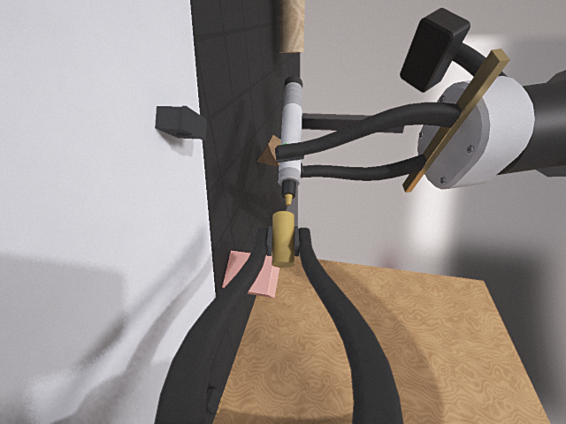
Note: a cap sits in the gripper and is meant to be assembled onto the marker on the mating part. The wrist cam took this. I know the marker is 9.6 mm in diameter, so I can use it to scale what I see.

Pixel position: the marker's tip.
(288, 204)
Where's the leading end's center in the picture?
(283, 215)
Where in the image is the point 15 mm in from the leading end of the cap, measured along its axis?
(283, 239)
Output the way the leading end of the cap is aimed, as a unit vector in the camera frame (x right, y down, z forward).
[0.01, -0.90, 0.44]
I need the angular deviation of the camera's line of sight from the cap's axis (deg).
65
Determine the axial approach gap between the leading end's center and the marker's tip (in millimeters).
11
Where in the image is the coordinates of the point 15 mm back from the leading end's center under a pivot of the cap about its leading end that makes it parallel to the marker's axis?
(282, 239)
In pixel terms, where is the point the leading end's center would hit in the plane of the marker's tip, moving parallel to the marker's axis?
(284, 199)
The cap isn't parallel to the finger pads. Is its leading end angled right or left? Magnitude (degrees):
0 deg
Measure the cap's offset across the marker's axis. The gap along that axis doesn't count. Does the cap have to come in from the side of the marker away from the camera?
No
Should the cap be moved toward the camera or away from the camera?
away from the camera
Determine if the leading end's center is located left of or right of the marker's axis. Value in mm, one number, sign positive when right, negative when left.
-3
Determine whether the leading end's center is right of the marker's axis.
no
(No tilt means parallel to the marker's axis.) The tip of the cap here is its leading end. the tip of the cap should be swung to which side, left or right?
right
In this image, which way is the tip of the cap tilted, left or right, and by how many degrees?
Left, 2 degrees
